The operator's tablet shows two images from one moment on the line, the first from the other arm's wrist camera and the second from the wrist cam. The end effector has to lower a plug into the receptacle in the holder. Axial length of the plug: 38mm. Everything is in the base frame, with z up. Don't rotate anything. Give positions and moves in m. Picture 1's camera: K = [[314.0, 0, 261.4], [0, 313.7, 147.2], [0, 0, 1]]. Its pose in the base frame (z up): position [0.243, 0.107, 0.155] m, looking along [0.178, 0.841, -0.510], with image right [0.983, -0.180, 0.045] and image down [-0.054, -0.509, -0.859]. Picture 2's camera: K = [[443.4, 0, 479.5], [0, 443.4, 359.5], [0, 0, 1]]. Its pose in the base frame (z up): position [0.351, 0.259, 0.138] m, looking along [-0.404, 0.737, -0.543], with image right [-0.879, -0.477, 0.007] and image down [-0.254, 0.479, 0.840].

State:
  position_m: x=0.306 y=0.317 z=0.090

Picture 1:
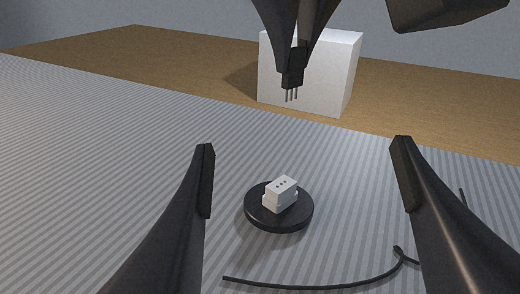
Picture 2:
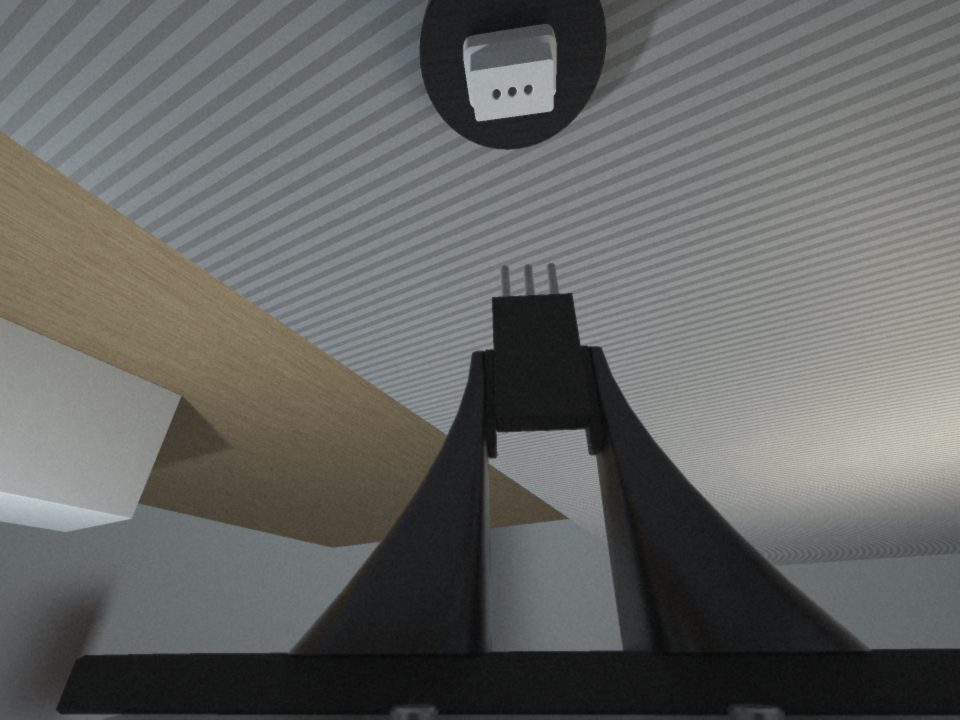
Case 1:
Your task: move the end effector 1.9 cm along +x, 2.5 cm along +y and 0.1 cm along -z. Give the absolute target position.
x=0.325 y=0.342 z=0.089
